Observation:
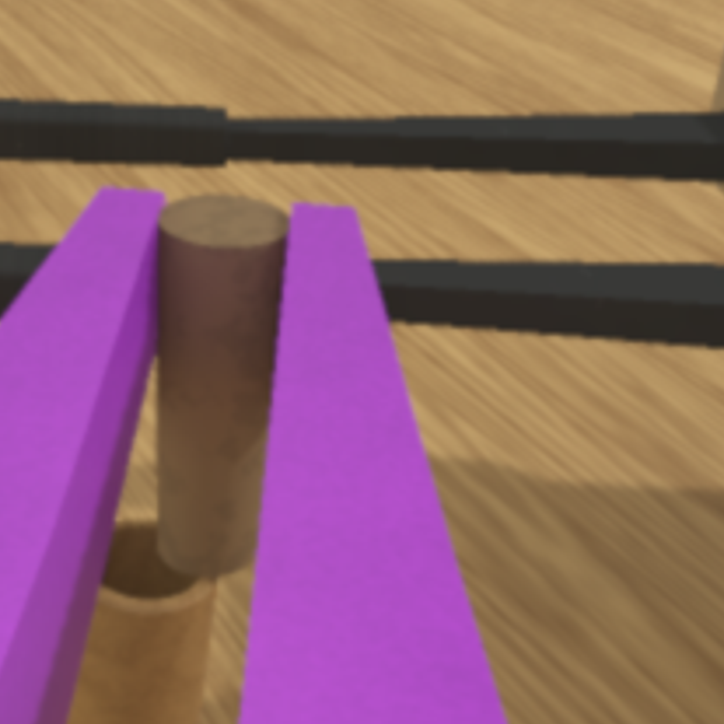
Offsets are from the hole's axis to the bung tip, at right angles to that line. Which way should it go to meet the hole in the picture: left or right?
Left
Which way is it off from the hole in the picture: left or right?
Right
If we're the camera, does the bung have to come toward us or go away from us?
toward us
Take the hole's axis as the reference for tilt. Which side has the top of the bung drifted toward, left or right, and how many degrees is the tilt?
Left, 3°
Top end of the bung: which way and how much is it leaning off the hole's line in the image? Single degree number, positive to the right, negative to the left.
-3°
